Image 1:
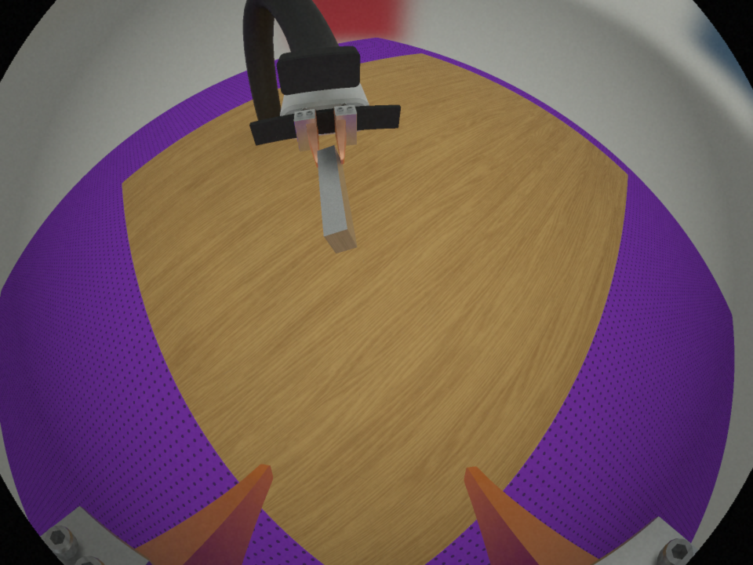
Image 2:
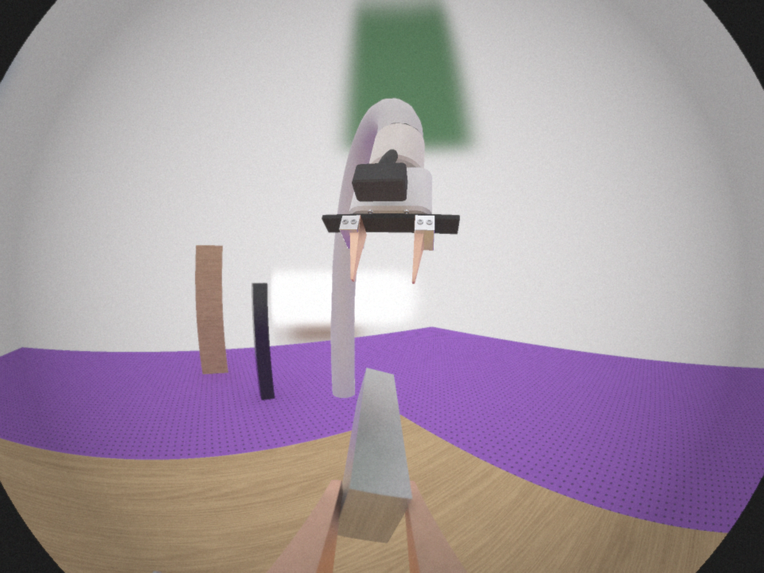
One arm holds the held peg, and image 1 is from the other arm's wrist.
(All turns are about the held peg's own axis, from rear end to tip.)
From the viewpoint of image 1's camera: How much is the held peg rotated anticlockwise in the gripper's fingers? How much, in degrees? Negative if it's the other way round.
15
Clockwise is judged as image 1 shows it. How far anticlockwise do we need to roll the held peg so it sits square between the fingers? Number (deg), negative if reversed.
-15
